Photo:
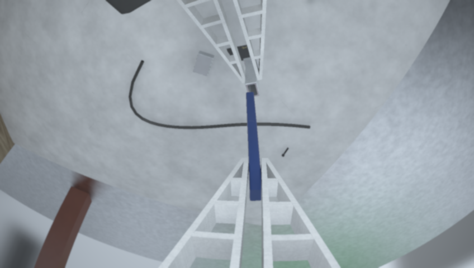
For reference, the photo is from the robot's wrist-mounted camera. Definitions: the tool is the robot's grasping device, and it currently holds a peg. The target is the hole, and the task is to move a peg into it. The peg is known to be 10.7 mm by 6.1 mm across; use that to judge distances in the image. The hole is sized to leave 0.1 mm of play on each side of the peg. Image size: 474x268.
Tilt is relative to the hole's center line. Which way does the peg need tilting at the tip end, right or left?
Right
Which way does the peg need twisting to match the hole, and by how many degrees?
Counterclockwise, 12°
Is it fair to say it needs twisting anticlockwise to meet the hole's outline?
Yes
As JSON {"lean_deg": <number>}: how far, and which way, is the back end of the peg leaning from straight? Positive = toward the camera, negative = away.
{"lean_deg": 3}
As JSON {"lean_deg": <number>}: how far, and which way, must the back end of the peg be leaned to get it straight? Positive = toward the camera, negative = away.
{"lean_deg": -3}
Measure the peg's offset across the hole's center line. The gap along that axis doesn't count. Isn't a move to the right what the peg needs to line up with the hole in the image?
Yes
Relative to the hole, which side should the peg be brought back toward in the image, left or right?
Right
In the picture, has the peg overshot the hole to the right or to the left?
It has overshot to the left.
